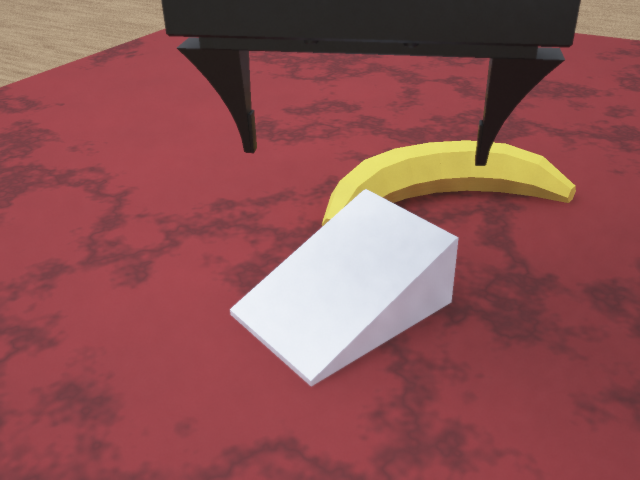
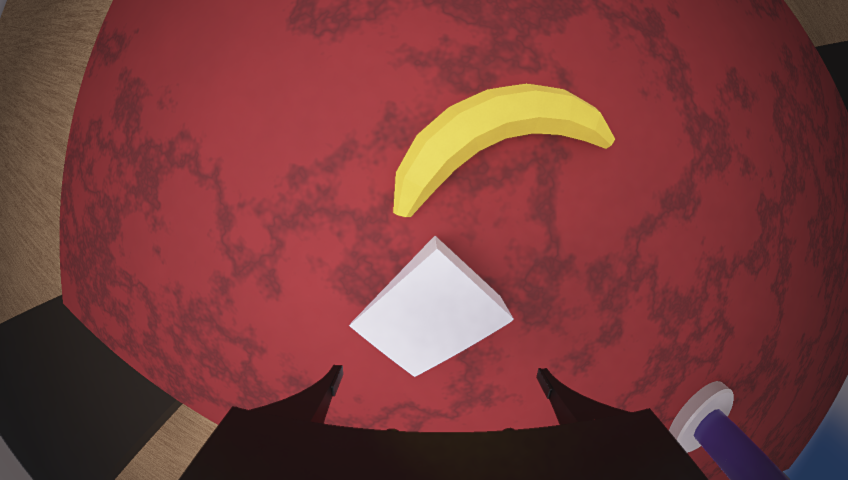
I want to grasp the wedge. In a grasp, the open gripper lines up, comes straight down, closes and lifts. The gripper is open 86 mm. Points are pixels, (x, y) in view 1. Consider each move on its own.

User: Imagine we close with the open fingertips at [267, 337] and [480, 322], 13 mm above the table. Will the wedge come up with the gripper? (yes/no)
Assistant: no

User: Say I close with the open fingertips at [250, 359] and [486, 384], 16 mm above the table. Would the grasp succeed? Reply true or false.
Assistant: false
